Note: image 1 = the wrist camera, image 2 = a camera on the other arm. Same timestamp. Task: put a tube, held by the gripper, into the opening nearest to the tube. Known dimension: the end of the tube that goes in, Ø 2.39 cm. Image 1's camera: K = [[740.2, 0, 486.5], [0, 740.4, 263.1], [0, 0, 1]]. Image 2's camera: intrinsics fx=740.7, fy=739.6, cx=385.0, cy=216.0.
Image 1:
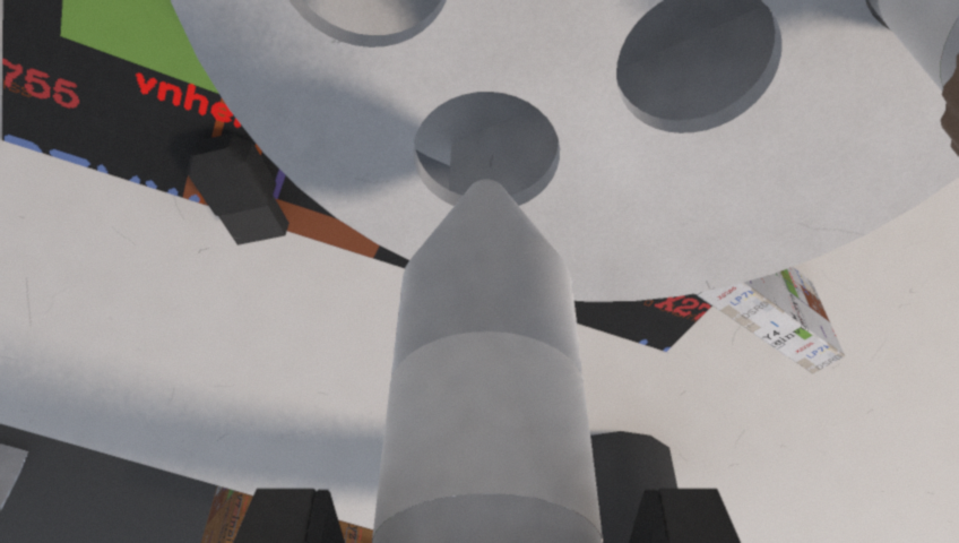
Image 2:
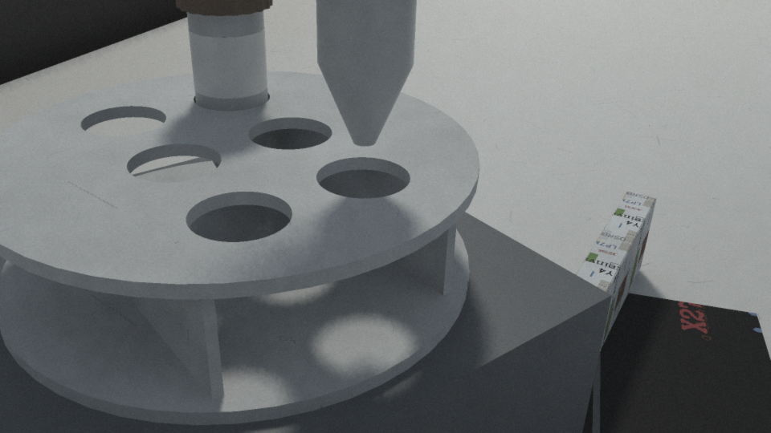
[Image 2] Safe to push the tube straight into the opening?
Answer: Yes. It's lined up and straight, so guide it straight in.
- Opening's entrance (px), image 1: (486, 156)
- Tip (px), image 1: (486, 194)
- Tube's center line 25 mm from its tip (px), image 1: (486, 308)
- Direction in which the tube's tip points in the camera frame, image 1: [0.00, -0.70, 0.72]
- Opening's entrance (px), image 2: (363, 176)
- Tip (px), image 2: (364, 141)
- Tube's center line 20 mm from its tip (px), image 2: (365, 67)
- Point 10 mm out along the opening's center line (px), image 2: (363, 142)
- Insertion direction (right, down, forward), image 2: [-0.03, 0.87, 0.48]
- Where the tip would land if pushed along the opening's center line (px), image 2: (363, 176)
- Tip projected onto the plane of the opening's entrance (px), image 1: (486, 156)
